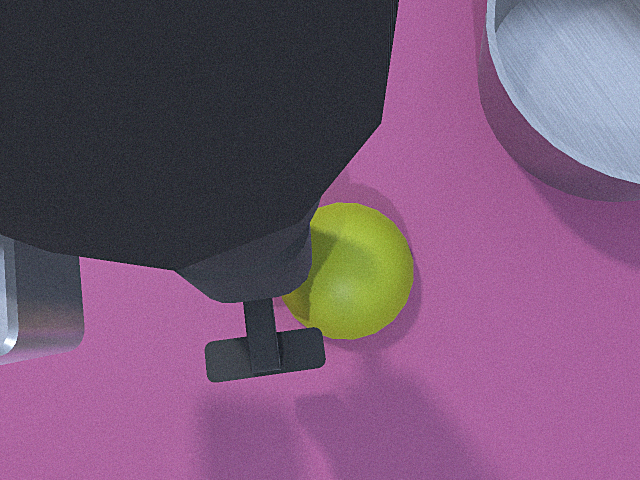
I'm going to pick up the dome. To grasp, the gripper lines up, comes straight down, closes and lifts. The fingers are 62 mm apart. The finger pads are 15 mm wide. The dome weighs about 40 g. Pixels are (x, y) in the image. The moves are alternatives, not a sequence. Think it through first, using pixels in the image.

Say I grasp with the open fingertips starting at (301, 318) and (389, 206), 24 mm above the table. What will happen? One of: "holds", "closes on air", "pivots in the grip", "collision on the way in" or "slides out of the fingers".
Way in: clear.
The fingers overlap it by 8 mm from their tips.
They meet a corner or a slope.
That's too steep for friction to hold.
Answer: slides out of the fingers

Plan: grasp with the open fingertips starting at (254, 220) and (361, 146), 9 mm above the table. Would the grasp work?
Way in: clear.
Between the pads: nothing. They close 5 mm to the side of it.
Answer: No.
